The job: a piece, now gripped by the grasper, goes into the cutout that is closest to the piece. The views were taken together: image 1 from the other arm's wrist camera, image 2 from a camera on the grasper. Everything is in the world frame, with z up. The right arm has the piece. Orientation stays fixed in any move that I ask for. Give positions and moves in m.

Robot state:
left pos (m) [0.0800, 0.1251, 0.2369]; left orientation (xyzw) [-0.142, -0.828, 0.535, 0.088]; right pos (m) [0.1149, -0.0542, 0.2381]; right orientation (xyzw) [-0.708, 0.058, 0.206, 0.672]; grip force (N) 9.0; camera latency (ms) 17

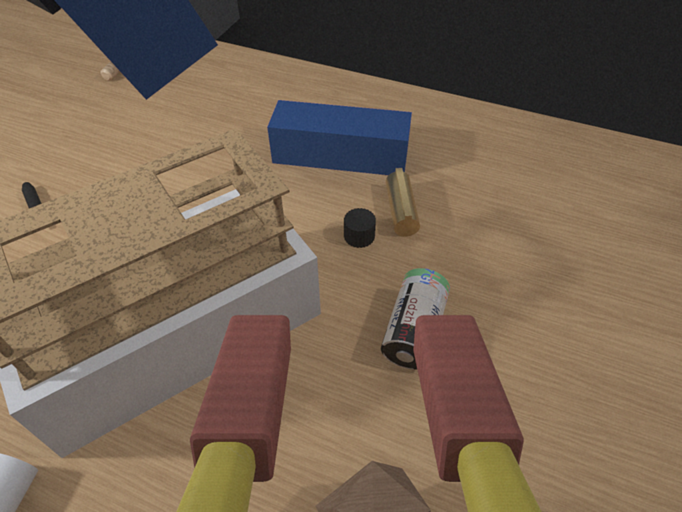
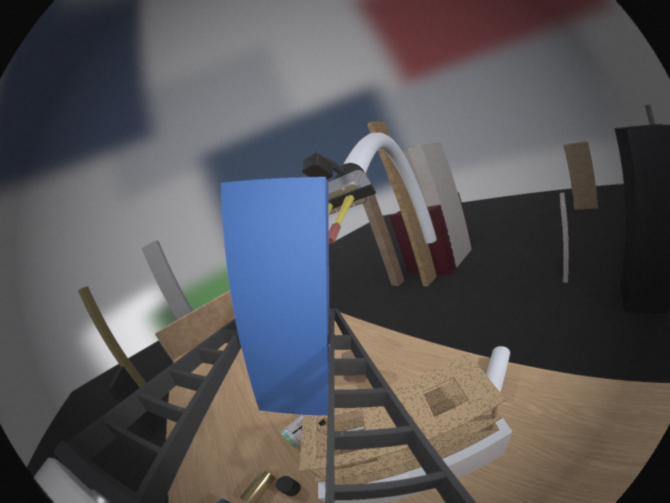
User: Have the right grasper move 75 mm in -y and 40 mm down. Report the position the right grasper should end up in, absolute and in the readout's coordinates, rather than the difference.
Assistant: [0.1149, -0.1292, 0.1981]
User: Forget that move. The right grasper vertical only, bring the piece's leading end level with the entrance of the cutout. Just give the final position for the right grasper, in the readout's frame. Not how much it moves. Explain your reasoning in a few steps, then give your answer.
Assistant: Now at [0.1149, -0.0542, 0.2381]
Move by [0.0000, 0.0000, -0.0723]
x: 0.1149 + 0.0000 = 0.1149
y: -0.0542 + 0.0000 = -0.0542
z: 0.2381 - 0.0723 = 0.1658
=> [0.1149, -0.0542, 0.1658]
